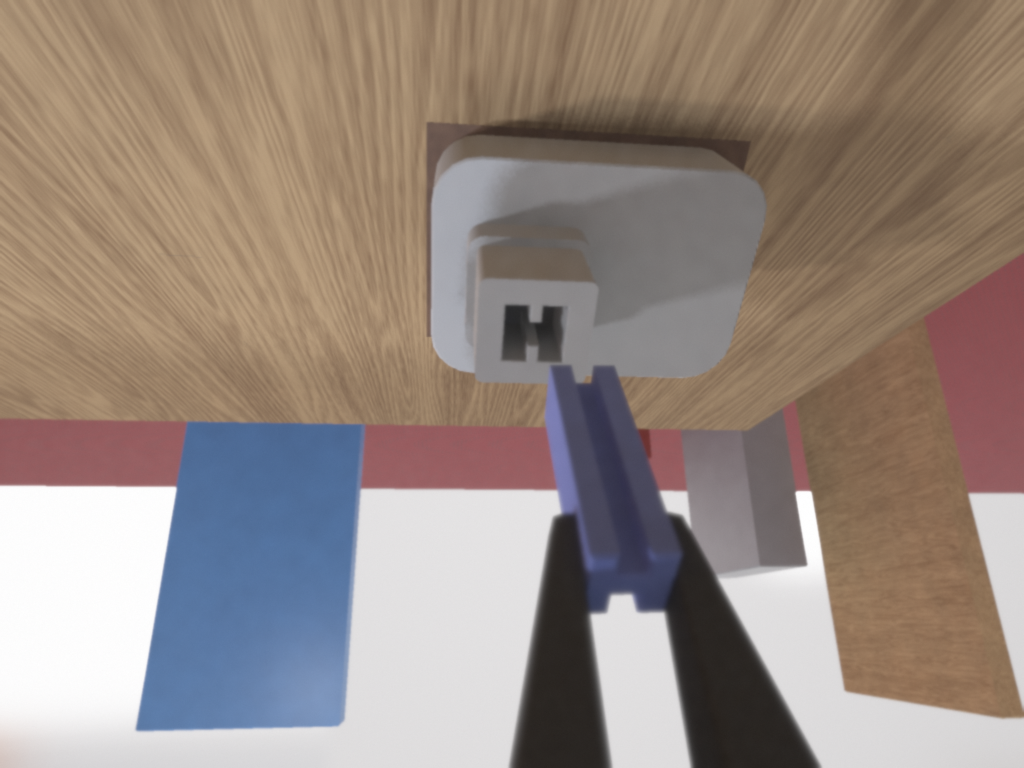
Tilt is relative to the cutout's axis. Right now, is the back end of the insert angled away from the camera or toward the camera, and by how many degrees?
Away from the camera, 2.1 degrees

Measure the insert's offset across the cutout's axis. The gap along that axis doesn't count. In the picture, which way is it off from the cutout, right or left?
right

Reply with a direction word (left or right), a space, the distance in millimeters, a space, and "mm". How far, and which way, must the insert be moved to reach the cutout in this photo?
left 6 mm

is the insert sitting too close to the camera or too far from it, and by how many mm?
too far from the camera, 2 mm
